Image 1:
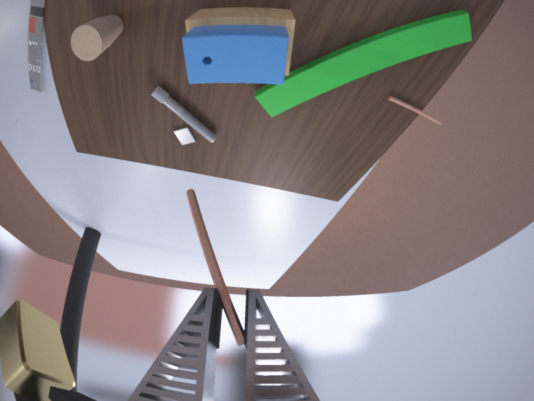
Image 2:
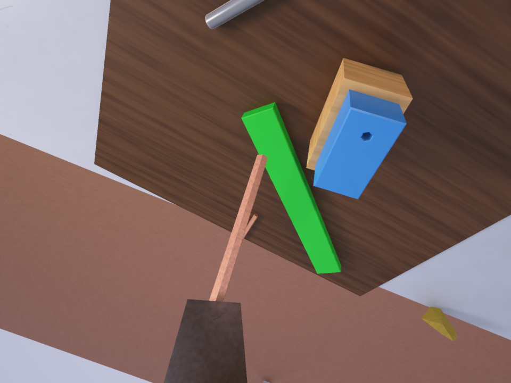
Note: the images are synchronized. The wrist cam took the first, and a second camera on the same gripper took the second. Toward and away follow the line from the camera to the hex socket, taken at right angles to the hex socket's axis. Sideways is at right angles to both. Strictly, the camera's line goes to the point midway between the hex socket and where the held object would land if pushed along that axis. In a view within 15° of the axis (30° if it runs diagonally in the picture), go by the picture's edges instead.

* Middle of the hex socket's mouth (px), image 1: (207, 61)
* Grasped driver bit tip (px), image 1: (190, 191)
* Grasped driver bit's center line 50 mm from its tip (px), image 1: (222, 290)
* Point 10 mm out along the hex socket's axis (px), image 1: (202, 69)
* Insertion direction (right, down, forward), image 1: [0.01, -0.83, 0.55]
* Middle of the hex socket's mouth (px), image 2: (366, 137)
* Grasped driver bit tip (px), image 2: (262, 157)
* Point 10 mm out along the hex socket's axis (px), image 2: (368, 148)
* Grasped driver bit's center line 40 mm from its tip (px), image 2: (226, 268)
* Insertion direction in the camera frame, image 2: [0.21, -0.64, 0.74]
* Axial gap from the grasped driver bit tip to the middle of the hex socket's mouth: 47 mm
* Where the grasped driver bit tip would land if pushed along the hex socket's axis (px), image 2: (281, 101)
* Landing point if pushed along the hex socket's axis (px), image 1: (206, 128)
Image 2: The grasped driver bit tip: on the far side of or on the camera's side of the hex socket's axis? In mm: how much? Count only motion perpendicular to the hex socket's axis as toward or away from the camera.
Camera's side, 18 mm
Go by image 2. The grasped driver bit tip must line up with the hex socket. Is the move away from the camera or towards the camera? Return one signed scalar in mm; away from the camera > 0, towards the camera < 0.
18
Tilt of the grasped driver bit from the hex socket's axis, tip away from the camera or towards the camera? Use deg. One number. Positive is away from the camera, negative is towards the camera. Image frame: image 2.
-23
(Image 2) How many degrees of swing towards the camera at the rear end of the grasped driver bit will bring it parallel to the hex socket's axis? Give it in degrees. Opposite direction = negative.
23
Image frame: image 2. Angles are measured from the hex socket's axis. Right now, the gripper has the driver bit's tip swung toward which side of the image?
Right
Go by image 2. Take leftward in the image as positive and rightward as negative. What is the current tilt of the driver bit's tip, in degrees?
-7°
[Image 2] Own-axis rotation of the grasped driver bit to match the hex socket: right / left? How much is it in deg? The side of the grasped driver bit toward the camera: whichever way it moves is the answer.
Hard to tell from this view: probably between 4° left and 24° right. A closer look or another angle would help.
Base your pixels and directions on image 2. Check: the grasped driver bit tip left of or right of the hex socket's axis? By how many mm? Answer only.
Left, 41 mm
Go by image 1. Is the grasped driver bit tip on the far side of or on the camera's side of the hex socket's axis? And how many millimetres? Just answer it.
Far side, 42 mm
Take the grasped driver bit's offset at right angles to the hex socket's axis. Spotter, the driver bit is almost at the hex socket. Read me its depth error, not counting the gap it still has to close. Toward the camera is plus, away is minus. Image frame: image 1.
-42 mm
